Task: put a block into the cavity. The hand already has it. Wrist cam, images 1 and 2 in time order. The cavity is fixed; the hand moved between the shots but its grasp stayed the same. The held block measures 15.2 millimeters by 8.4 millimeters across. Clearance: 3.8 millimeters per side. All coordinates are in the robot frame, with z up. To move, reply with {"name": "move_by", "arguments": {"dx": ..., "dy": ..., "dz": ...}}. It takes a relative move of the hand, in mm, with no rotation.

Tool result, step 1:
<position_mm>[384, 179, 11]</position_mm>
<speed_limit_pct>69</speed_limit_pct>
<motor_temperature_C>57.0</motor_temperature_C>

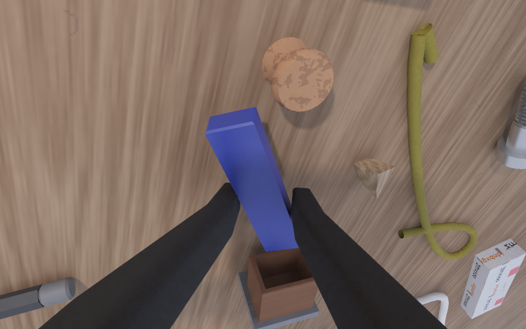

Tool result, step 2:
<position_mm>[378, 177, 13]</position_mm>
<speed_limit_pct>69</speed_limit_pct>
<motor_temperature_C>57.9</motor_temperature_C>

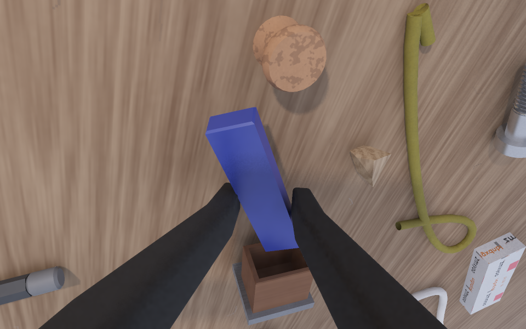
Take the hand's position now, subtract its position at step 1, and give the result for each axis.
[-6, -2, 2]

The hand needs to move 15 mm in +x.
{"name": "move_by", "arguments": {"dx": 15, "dy": 0, "dz": 0}}
